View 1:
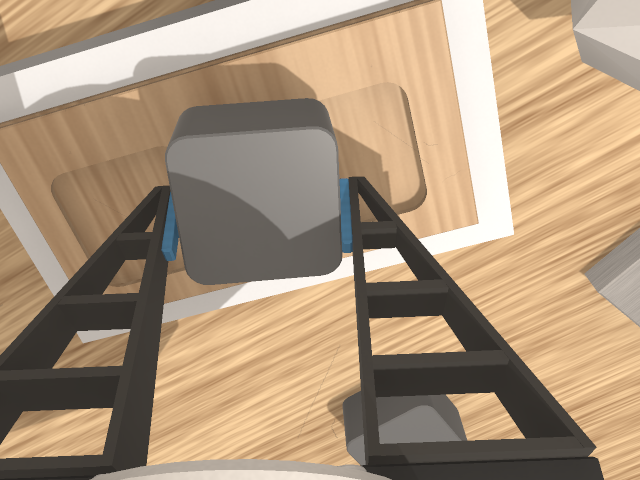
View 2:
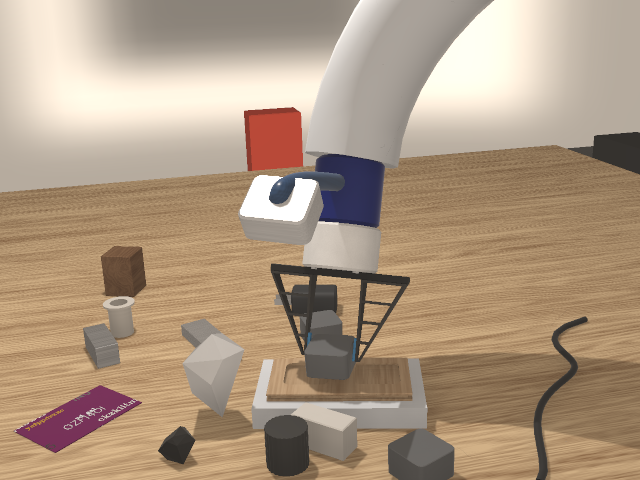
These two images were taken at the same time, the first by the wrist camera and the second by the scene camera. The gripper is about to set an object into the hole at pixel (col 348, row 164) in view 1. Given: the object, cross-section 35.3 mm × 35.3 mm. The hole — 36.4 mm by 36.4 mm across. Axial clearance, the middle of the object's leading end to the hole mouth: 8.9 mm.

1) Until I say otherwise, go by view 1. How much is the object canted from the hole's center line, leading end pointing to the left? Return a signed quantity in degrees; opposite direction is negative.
2
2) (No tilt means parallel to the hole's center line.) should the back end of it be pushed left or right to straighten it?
left
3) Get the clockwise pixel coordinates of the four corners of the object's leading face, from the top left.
[176, 109], [326, 98], [332, 230], [198, 241]
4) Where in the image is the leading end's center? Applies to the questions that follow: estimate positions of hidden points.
[259, 173]
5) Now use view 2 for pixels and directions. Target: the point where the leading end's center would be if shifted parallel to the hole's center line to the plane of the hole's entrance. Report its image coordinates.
[332, 377]
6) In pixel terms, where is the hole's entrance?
[306, 373]
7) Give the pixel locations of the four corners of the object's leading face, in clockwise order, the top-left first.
[317, 356], [357, 359], [347, 380], [305, 377]
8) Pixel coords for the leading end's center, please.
[331, 368]
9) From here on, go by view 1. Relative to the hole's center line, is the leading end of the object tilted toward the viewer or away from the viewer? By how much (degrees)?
2° away
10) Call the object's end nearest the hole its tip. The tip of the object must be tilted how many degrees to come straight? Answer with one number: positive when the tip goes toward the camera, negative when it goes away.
+2°
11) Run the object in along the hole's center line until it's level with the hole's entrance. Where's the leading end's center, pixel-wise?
[260, 158]
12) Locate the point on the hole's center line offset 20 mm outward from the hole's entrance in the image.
[355, 198]
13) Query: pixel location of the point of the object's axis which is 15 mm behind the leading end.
[258, 198]
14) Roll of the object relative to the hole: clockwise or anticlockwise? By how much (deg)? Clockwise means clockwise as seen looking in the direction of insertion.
13° clockwise
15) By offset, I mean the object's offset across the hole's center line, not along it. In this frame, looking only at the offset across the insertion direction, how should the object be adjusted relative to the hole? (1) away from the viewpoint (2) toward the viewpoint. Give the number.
1
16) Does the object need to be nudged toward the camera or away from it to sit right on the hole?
Away from it
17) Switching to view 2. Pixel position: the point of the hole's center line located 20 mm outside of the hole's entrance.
[305, 351]
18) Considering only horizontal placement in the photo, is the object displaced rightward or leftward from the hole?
It's displaced rightward.
